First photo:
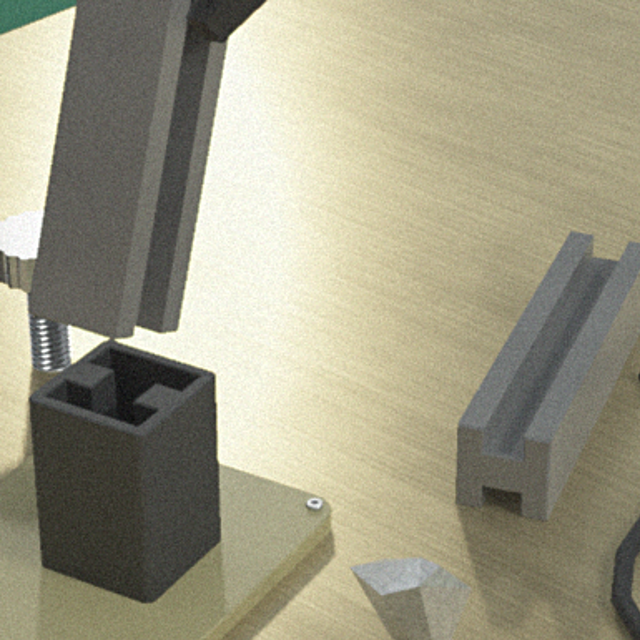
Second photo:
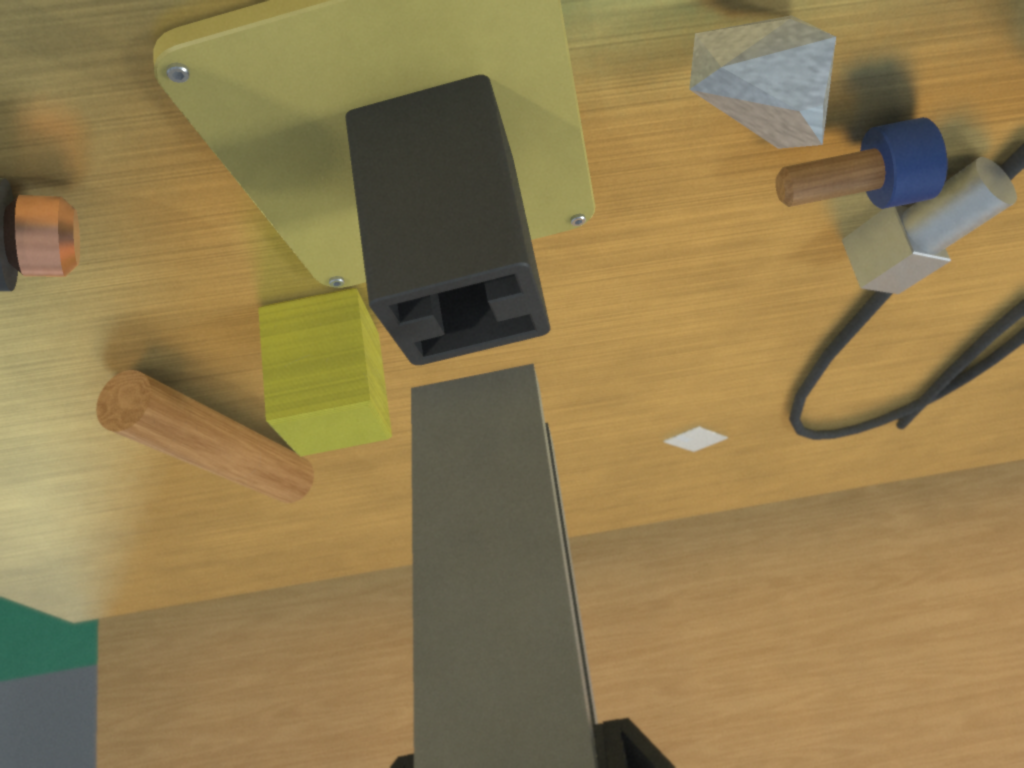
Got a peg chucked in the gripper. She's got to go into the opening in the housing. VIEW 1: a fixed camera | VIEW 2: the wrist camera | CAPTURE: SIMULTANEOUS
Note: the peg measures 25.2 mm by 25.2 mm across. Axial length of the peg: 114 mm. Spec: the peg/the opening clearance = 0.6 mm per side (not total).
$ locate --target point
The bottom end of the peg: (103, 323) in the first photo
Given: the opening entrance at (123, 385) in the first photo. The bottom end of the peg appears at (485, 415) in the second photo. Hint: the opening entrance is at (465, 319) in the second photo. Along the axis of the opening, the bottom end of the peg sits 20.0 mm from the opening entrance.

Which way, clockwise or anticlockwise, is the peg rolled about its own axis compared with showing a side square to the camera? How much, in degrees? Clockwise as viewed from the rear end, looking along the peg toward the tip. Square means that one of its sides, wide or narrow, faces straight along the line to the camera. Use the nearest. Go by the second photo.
9° anticlockwise

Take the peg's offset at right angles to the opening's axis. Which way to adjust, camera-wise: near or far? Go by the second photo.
Near.

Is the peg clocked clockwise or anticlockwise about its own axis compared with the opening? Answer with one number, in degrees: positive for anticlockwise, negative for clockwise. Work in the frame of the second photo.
-2

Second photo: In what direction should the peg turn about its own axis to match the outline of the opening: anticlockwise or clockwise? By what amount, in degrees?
2° anticlockwise

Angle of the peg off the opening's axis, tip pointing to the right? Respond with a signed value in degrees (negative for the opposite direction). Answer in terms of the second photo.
4

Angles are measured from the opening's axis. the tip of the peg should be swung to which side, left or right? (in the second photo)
left

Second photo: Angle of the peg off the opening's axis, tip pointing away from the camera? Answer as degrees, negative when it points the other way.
21

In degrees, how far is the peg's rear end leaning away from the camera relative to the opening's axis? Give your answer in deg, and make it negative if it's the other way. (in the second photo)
-21

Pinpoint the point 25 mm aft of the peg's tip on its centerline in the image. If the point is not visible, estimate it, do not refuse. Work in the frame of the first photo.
(120, 218)

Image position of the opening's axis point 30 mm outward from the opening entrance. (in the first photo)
(117, 275)

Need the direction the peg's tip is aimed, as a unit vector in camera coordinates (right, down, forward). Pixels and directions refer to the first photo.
[-0.20, 0.96, 0.20]

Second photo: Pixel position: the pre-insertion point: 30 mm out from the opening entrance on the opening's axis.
(488, 450)

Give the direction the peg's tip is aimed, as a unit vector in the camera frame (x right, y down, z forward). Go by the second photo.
[-0.09, -0.70, 0.71]

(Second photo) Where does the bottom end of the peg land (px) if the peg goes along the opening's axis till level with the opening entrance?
(470, 332)

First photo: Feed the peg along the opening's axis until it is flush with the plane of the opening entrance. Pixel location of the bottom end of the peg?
(107, 396)
